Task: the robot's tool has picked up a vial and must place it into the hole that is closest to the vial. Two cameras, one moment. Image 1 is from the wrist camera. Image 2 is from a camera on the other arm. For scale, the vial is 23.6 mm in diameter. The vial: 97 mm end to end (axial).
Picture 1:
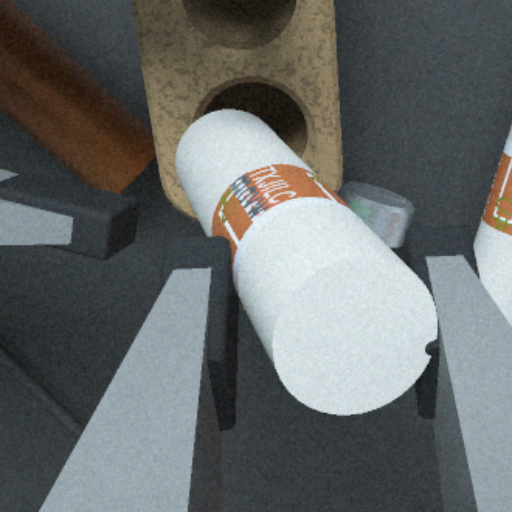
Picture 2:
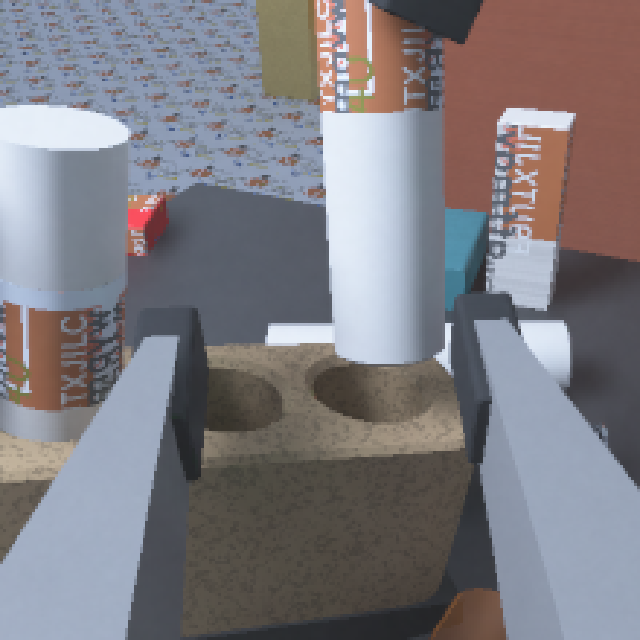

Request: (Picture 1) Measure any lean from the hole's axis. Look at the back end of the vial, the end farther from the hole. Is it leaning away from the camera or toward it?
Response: Toward it
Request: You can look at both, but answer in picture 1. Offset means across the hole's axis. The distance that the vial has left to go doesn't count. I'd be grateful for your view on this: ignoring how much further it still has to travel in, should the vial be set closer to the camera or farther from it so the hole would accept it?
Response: closer
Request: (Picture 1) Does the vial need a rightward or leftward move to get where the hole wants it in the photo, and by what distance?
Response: Rightward, 5.2 mm
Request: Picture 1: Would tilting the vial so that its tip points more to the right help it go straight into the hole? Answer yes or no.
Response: yes
